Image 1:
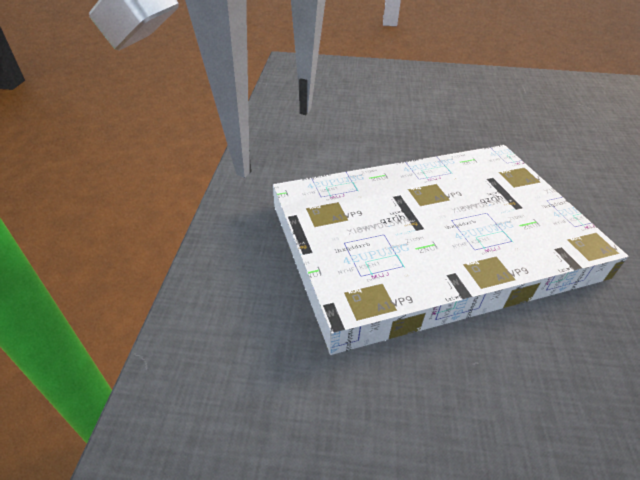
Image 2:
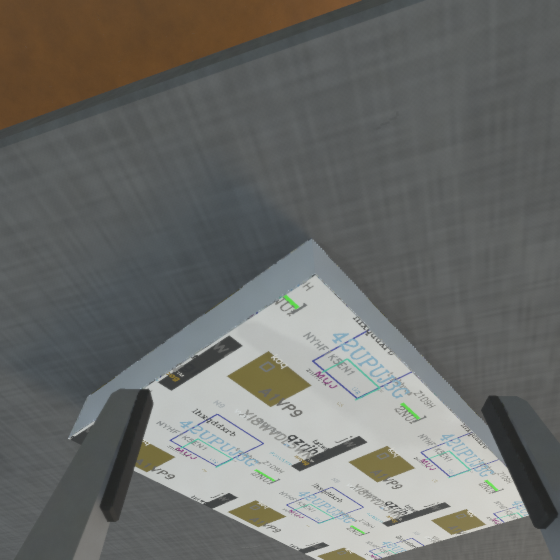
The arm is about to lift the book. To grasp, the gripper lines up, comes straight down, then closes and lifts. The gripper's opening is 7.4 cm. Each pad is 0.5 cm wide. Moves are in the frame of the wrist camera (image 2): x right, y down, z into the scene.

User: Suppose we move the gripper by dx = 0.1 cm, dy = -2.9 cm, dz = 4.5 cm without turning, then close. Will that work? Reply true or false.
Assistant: false

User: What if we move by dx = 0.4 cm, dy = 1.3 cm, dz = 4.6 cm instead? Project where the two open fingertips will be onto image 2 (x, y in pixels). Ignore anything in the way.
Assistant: [207, 395] and [427, 399]

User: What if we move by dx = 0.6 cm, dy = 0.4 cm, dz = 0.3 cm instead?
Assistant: [180, 408] and [501, 414]

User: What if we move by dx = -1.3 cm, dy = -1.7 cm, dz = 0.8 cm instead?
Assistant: [106, 317] and [412, 323]

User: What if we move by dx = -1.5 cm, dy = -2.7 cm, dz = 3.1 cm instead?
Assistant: [133, 275] and [380, 281]
